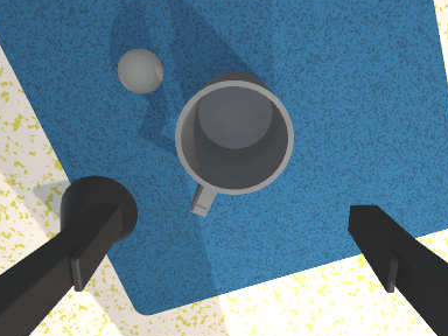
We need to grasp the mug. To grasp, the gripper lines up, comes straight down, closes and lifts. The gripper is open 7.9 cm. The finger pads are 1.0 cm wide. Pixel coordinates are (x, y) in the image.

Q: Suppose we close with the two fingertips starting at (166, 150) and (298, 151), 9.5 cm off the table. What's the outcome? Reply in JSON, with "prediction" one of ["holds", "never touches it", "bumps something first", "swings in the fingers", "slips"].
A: {"prediction": "never touches it"}
